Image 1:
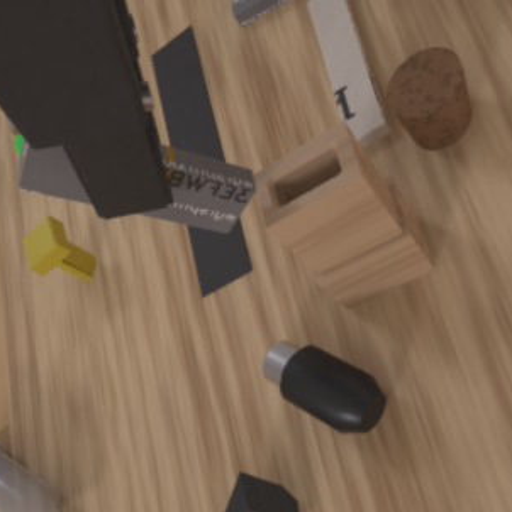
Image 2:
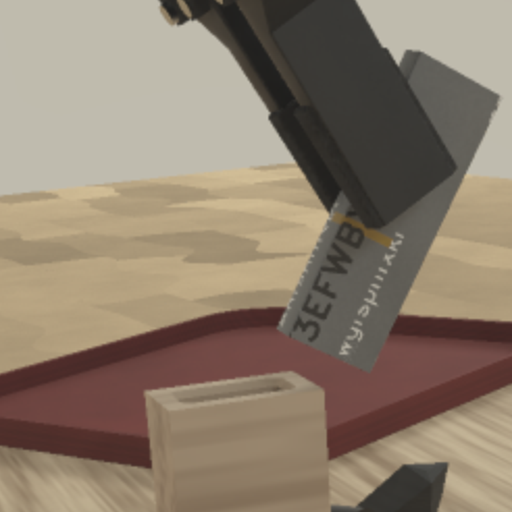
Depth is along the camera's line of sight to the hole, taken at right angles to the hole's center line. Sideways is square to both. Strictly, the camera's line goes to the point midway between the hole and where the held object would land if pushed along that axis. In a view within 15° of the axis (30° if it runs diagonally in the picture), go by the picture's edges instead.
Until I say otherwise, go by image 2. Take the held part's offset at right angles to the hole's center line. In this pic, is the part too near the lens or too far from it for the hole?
Too far
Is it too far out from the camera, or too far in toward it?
Too far out from the camera, 7.0 mm.
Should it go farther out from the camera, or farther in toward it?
Farther in toward the camera, 7.0 mm.
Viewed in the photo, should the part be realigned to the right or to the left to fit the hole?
Left
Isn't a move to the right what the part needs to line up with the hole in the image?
No
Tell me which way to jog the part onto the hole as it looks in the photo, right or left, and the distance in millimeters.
Left, 18.4 millimeters
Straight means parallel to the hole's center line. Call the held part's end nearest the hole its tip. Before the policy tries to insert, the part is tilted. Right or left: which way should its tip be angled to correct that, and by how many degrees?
Right, 29.0 degrees
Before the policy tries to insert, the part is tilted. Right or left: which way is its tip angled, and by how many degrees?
Left, 29.0 degrees
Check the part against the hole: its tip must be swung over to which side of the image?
Right
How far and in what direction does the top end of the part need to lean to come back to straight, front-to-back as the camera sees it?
7.2° toward the camera
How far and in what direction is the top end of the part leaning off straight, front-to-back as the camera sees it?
7.2° away from the camera
